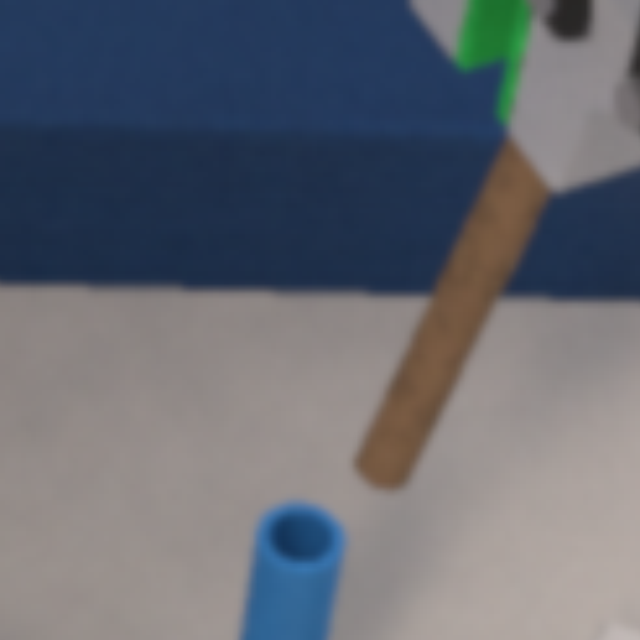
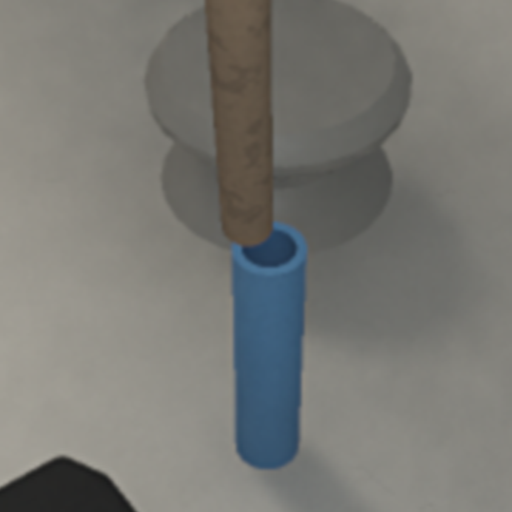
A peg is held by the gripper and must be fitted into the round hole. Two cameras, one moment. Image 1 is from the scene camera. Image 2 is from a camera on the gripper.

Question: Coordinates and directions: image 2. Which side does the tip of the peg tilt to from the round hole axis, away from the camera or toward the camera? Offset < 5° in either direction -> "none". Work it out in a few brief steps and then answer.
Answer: Tip at (247,227)
30 mm back along its center line: (240,58)
If it were straight, that would be at (246,7)
The difference has a component of 44.2 px toward the camera
At about 6.3 px/mm, that's 44.2 / 6.3 = 7.0 mm
Its top leans asin(7.0 / 30) = 13° that way, so its tip points away from the camera
=> Away
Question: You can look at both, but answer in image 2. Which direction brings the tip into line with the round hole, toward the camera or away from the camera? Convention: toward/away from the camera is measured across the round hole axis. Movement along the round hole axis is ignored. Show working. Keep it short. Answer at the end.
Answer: Image 2: tip at (247,227), round hole at (269,248)
Image 1: tip at (379,474), round hole at (300,536)
Let g be the gap along the axis, d the offset away from image 2's camera, and s the offset to the right in image 2
s ≈ -2.6 mm
In image 2 it looks 2.3 mm out along the axis: 0.71 g + 0.71 d + 0.01 s = 2.3
In image 1 it looks 7.6 mm out along the axis: 0.64 g - 0.45 d + 0.63 s = 7.6
Solving: g = 9.8 mm, d = -6.6 mm
=> Away
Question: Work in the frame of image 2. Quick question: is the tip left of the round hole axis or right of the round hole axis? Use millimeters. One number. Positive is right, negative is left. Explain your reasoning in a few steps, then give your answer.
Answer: Tip at (247,227), round hole at (269,248)
Gap along the axis ≈ 9.8 mm
Pushed straight in, it lands at (248,286)
Its miss has a component of 21.2 px left
Scale that way ≈ 8.23 px/mm
Offset = 21.2 / 8.23 = 2.6 mm
=> -2.6
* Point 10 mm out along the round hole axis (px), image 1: (311,474)
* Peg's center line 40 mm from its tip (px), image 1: (518,187)
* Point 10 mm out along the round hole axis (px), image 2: (269,187)
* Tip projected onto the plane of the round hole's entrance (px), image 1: (367,535)
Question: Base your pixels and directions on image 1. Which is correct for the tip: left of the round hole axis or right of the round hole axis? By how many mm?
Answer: Right, 6.8 mm
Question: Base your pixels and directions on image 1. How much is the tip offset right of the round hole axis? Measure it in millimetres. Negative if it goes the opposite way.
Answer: 6.8
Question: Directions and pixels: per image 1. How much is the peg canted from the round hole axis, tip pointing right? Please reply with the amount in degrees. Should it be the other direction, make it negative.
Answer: -11
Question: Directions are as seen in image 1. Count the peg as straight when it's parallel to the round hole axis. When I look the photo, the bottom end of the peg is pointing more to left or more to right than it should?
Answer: left
